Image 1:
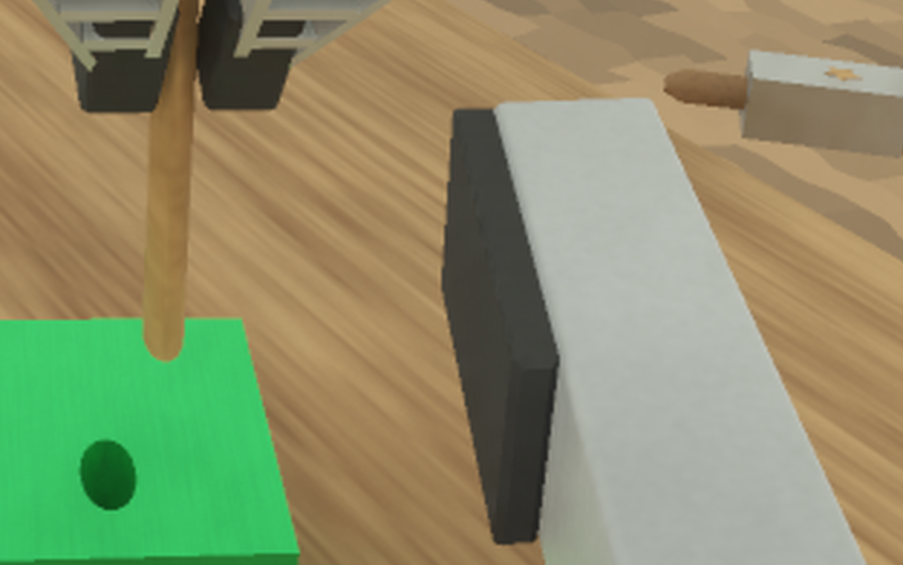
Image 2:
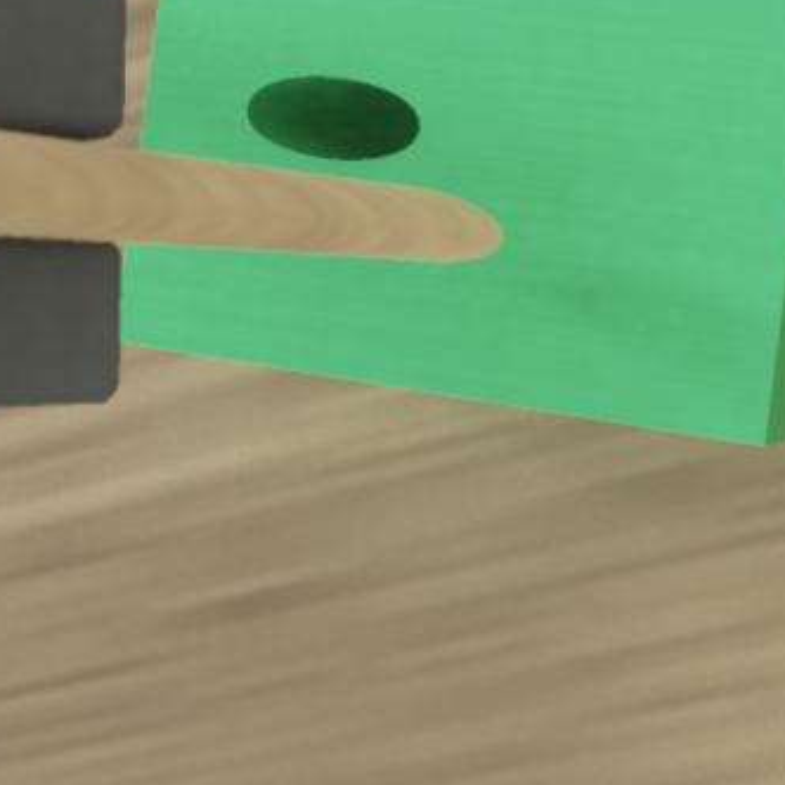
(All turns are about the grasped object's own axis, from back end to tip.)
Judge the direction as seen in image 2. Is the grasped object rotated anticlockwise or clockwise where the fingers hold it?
clockwise
